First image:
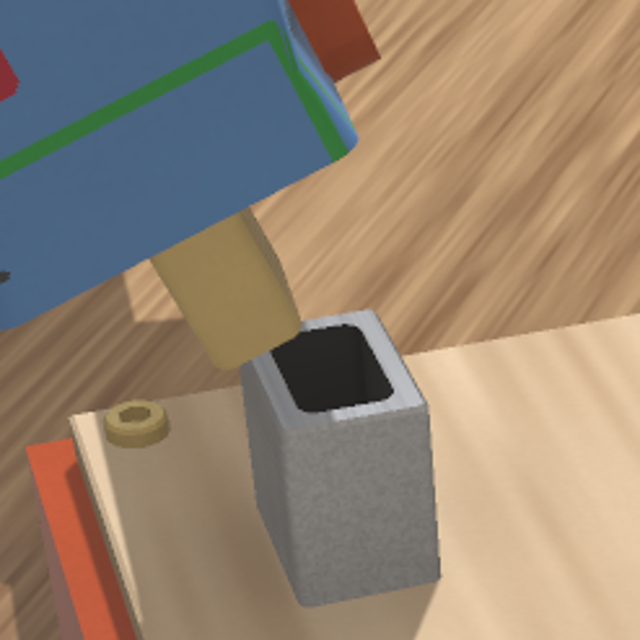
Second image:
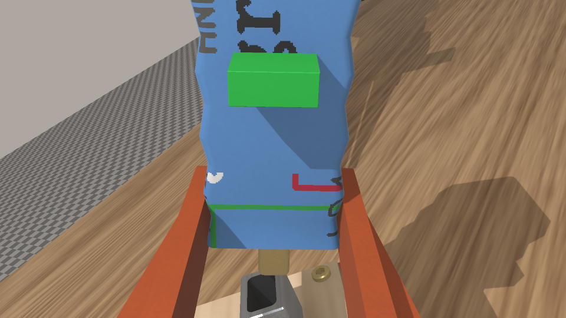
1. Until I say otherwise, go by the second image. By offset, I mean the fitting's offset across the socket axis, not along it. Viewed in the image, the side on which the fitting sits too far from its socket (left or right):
Right
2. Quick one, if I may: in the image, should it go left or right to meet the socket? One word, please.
left
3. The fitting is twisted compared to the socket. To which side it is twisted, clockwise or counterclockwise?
Clockwise
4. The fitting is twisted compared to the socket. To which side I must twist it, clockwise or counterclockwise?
Counterclockwise
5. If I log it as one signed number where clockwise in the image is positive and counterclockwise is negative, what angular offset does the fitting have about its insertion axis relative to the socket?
4°
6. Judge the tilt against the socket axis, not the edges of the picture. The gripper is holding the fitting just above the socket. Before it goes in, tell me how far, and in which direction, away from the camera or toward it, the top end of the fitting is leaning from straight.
8 degrees, toward the camera
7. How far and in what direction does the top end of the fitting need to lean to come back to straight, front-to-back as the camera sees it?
8° away from the camera
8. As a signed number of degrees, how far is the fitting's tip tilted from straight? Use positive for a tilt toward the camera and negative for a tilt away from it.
-8°
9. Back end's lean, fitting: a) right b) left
a
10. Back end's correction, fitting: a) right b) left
b
